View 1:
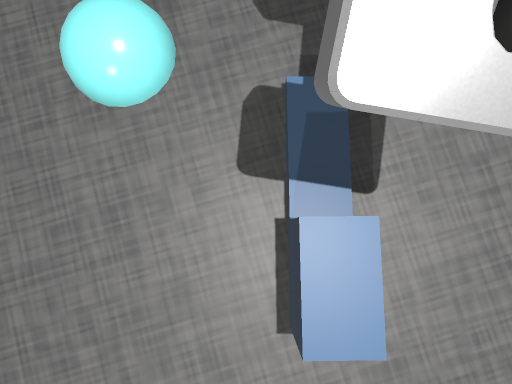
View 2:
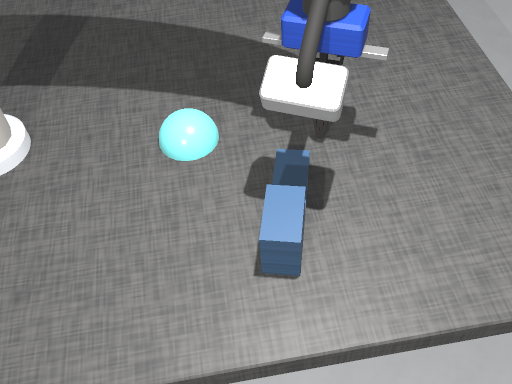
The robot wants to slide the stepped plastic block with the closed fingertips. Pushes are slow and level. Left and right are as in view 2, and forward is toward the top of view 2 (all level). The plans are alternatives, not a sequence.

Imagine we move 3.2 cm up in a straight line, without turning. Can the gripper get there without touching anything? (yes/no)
yes

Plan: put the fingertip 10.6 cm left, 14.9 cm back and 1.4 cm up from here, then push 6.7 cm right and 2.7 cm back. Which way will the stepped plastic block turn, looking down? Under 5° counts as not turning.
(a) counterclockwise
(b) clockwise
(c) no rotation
a

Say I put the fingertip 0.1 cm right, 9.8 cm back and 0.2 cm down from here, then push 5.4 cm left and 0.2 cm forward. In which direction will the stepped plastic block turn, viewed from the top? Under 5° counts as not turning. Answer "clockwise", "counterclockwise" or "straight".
counterclockwise

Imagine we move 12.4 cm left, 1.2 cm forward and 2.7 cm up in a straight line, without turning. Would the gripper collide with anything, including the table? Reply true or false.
false

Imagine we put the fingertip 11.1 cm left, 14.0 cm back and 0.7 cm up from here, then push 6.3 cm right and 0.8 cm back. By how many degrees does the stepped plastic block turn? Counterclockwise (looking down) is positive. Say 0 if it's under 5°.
18

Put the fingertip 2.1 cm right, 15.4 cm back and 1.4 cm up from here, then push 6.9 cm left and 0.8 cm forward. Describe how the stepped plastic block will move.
It slides, and turns clockwise by about 20° (seen from above).

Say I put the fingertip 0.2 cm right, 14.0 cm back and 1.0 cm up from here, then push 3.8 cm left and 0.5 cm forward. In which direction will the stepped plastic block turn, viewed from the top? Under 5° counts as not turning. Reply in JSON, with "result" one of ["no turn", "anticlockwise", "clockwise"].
{"result": "clockwise"}

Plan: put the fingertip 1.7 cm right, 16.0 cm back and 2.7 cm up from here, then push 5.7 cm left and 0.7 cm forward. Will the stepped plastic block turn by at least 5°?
Yes

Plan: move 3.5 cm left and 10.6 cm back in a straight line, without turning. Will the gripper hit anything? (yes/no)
yes

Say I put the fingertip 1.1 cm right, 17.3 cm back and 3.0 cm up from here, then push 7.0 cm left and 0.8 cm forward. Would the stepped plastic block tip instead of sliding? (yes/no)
no

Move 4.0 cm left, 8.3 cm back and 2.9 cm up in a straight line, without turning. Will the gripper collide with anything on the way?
No
